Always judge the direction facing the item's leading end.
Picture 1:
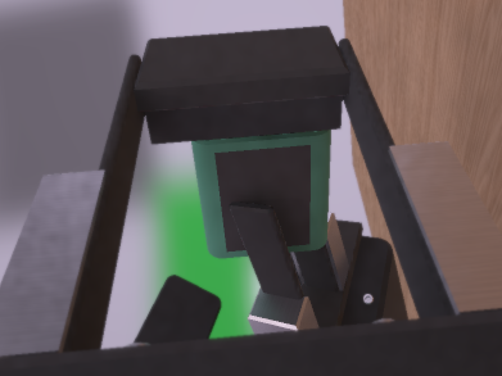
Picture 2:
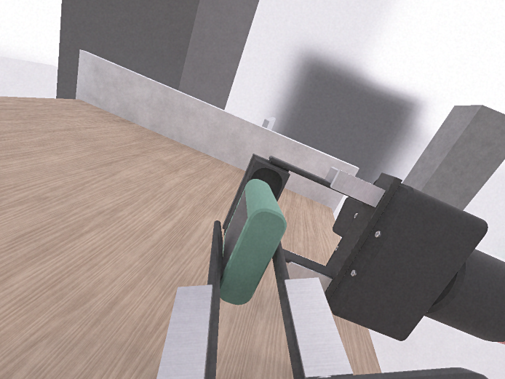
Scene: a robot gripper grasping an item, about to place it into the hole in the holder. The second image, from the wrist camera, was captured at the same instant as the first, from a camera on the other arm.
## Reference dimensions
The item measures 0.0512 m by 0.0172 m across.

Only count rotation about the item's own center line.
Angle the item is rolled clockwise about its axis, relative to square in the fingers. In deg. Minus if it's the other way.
-26

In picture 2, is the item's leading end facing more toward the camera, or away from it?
away
